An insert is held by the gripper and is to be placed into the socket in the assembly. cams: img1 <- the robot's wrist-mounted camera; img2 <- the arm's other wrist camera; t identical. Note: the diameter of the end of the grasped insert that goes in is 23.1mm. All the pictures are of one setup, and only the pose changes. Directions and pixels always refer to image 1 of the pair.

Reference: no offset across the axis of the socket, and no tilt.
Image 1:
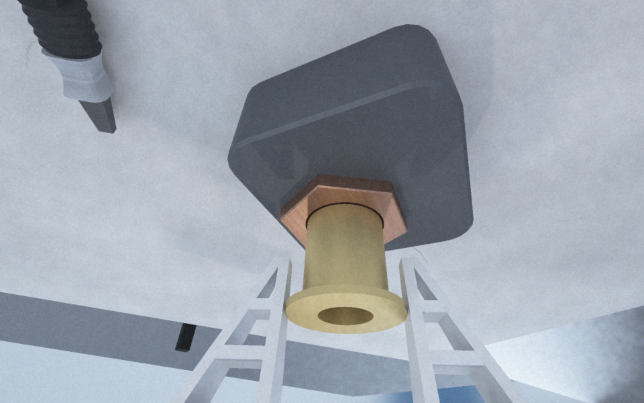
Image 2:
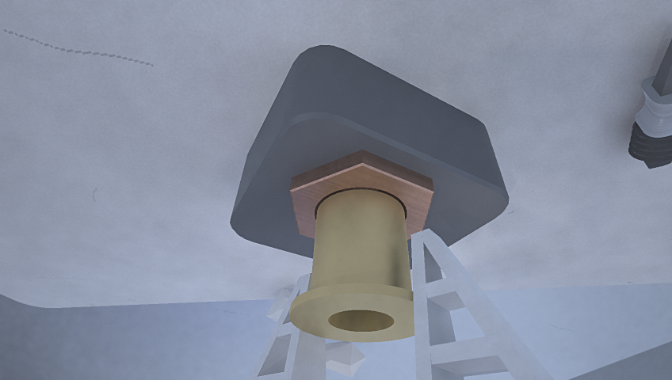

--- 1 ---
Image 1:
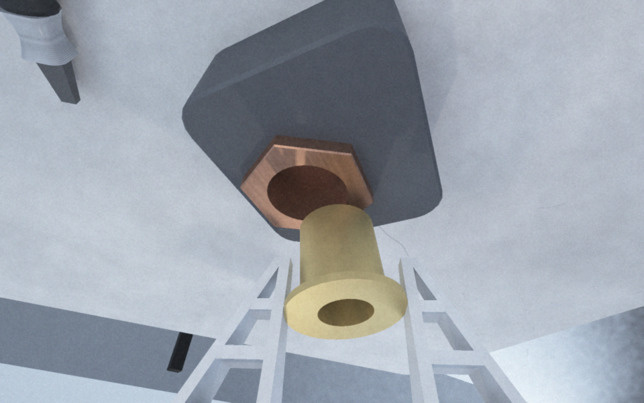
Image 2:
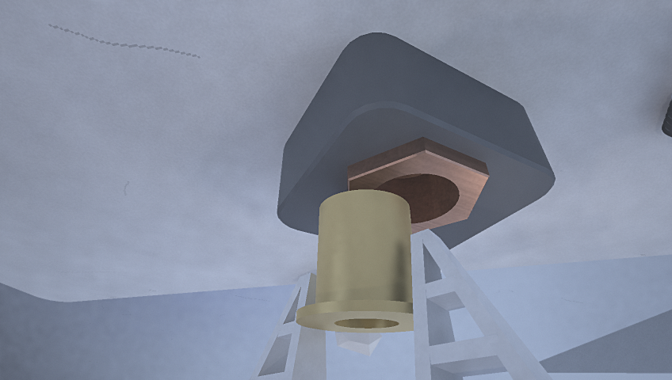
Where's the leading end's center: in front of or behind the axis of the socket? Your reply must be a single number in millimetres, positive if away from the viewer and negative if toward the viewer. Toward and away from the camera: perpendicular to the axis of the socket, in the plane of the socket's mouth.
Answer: 10.3
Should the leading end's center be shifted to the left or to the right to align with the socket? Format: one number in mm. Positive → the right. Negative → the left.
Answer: -9.3
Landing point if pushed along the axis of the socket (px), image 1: [336, 218]
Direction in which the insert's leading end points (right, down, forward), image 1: [-0.05, -0.69, 0.73]
